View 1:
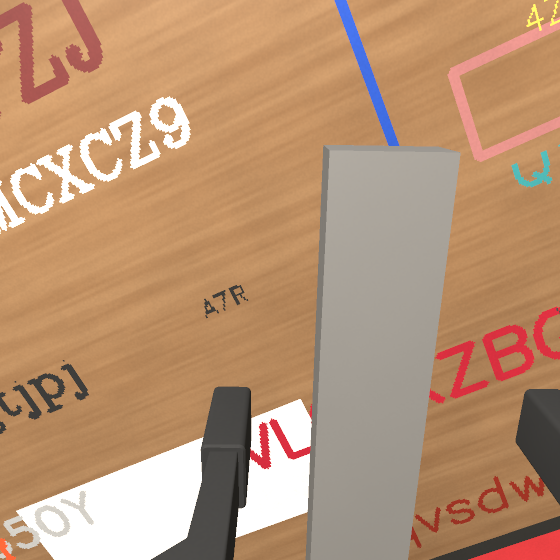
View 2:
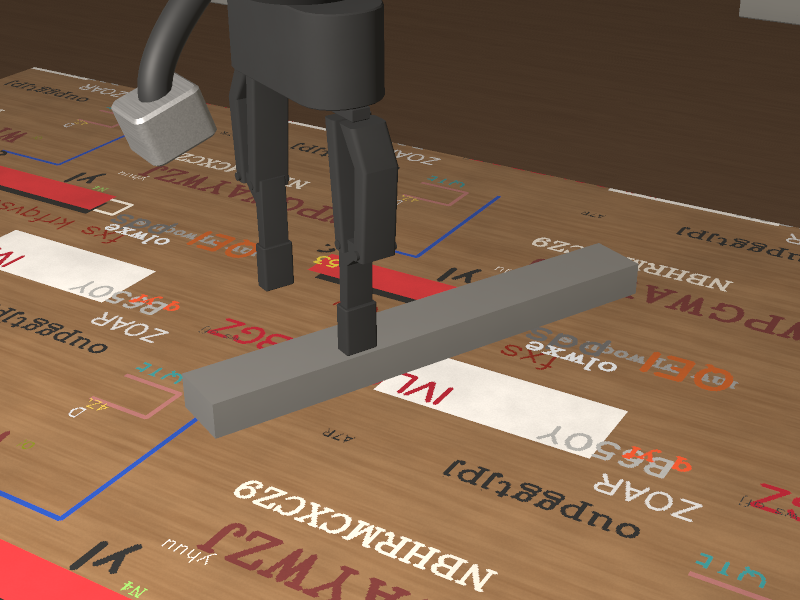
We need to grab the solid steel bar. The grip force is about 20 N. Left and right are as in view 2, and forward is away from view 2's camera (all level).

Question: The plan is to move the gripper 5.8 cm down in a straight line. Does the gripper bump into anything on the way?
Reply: Yes.
